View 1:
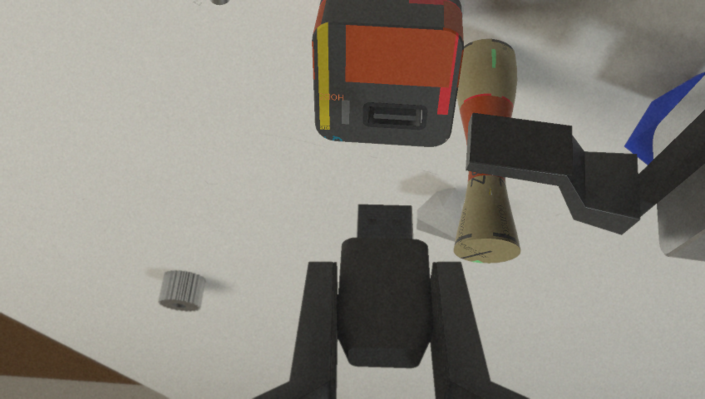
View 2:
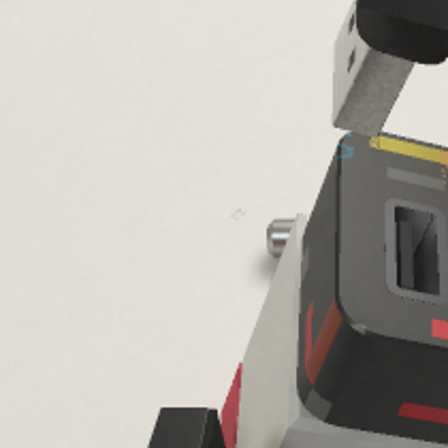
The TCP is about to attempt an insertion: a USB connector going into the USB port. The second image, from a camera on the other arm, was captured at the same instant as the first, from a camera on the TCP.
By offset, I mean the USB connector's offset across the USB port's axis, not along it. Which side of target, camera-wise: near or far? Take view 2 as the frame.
Near.

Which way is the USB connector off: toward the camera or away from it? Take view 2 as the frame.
Toward the camera, 2.6 mm.

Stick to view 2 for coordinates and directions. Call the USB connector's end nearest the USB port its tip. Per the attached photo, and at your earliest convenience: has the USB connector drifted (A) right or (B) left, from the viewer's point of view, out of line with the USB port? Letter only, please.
B

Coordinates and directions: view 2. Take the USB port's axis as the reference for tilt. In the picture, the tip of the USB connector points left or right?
left

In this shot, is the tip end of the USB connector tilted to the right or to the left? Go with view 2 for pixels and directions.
It's tilted to the left.
